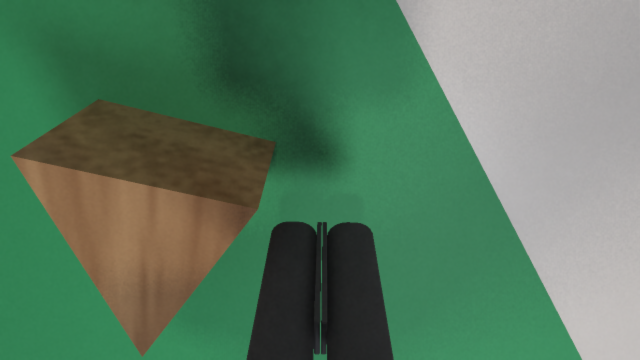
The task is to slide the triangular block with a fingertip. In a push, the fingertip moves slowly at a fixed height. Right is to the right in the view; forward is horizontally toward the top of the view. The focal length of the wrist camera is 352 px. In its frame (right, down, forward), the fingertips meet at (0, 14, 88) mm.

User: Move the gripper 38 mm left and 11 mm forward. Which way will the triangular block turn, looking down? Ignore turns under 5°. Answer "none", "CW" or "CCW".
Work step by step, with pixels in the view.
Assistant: The push goes from (321, 236) to (161, 201).
In the view, it goes mostly left.
The center of mass is at (166, 215). Projected to the push's height, it's at (159, 226).
The push's line passes above the center of mass.
Pushing left, above the center of mass, turns it counterclockwise.
Answer: CCW
